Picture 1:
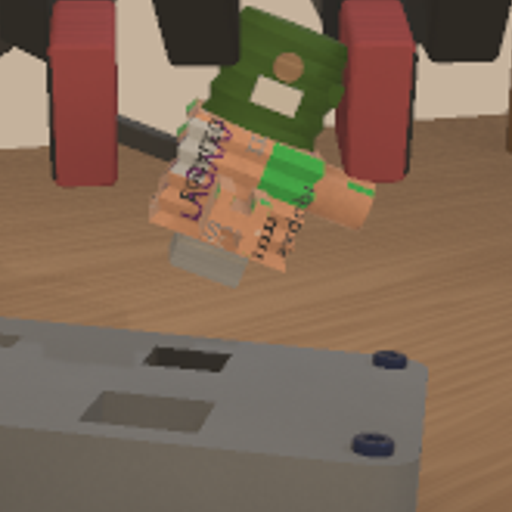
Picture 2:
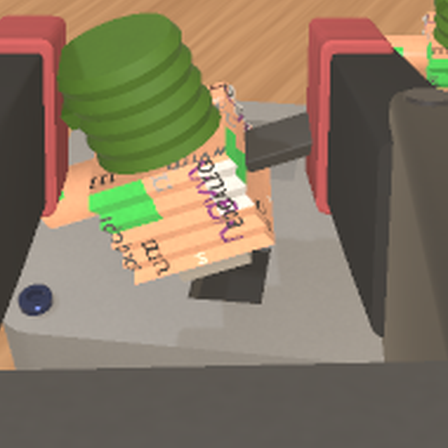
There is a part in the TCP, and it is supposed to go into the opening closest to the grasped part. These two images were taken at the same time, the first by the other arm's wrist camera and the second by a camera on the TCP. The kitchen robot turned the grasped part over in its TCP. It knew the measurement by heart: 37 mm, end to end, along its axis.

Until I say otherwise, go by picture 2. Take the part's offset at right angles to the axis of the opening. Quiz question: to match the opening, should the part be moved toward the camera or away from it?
Away from it
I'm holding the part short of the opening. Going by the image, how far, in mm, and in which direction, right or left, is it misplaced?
1.5 mm, left
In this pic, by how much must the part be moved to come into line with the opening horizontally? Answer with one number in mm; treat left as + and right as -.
-1.5 mm
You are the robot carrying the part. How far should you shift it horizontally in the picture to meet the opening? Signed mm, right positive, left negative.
+1.5 mm
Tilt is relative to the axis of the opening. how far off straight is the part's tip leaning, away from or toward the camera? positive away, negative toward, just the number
-4°
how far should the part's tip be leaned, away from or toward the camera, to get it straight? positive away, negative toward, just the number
+4°
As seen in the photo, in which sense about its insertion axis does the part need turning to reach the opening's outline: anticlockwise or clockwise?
clockwise
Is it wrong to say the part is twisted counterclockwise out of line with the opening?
No
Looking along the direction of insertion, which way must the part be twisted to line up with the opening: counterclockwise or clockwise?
clockwise
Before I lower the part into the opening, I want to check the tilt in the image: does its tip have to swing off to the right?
No
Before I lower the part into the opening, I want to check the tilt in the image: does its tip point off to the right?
Yes
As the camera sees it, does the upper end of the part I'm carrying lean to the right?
No
